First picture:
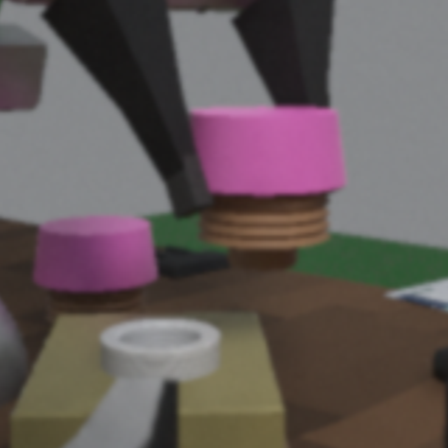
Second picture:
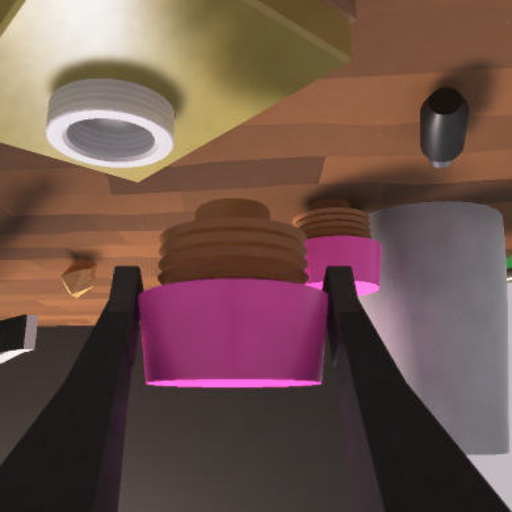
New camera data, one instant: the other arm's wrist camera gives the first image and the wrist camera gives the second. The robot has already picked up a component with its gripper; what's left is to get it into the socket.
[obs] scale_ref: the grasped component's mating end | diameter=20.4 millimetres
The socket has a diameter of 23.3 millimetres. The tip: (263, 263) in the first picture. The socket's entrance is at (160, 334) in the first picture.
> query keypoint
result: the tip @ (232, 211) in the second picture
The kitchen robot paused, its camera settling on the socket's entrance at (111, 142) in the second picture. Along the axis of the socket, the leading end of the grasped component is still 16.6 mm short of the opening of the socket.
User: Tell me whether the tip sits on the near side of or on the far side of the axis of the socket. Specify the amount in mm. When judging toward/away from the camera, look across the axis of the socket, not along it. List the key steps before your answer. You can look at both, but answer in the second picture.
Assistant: The second picture: tip at (232, 211), socket at (111, 142)
The first picture: tip at (263, 263), socket at (160, 334)
Let g be the gap along the axis, d the offset away from the second picture's camera, and s the offset to the right in the second picture
s ≈ 33.0 mm
In the second picture it looks 15.2 mm out along the axis: 0.89 g + 0.44 d - 0.05 s = 15.2
In the first picture it looks 19.7 mm out along the axis: 0.96 g - 0.23 d + 0.15 s = 19.7
Solving: g = 16.5 mm, d = 4.9 mm
Answer: 4.9 mm to the far side
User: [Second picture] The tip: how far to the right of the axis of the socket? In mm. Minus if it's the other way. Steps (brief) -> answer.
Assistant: Tip at (232, 211), socket at (111, 142)
Gap along the axis ≈ 16.6 mm
Pushed straight in, it lands at (232, 155)
Its miss has a component of 121.5 px right
Scale that way ≈ 3.68 px/mm
Offset = 121.5 / 3.68 = 33.0 mm
Answer: 33.0
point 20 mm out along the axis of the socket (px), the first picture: (159, 264)
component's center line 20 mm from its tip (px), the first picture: (263, 196)
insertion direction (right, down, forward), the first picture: [0.00, 0.99, 0.15]
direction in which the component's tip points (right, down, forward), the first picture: [0.00, 0.99, 0.15]
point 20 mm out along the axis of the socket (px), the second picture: (105, 212)
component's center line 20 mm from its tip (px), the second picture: (232, 283)
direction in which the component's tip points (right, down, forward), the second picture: [0.00, -0.95, 0.32]
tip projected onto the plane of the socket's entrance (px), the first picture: (263, 318)
